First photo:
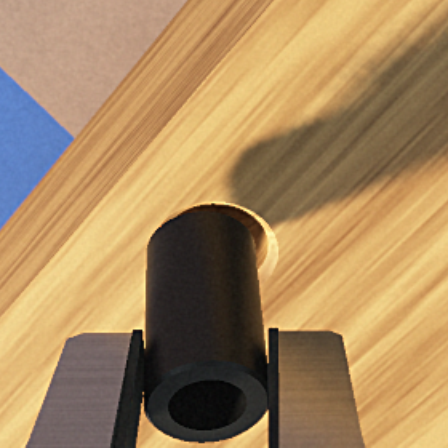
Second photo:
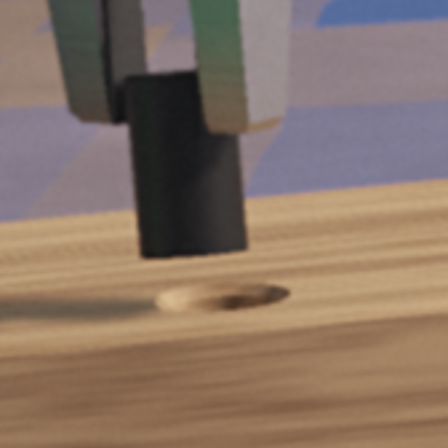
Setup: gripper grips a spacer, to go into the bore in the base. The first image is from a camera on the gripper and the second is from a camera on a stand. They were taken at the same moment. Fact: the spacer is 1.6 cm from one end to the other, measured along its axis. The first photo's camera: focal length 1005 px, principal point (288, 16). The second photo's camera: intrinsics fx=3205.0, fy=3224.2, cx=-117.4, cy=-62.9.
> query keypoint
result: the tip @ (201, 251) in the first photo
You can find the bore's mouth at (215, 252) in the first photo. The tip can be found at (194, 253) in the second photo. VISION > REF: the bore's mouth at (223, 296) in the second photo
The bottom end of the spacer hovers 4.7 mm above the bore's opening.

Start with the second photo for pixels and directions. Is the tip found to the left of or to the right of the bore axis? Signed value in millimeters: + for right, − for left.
-2.2

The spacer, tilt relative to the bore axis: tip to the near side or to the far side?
Near side

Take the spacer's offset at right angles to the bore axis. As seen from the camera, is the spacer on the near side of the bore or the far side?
near
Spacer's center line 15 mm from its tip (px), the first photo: (207, 398)
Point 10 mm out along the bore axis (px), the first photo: (209, 332)
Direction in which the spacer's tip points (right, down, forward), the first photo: [-0.10, -0.54, 0.84]
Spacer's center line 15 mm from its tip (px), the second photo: (178, 78)
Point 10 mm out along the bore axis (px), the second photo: (214, 182)
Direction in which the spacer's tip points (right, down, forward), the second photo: [0.09, 1.00, -0.03]
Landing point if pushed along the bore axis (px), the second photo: (198, 307)
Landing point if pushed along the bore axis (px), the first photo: (204, 216)

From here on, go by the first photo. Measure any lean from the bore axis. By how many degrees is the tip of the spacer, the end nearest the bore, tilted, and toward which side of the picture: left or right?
5.5° to the left

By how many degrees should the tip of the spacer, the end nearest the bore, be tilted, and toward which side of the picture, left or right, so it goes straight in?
5.5° to the right

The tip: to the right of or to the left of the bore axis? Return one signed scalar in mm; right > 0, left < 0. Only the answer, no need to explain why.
-1.3

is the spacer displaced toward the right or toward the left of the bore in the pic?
toward the left
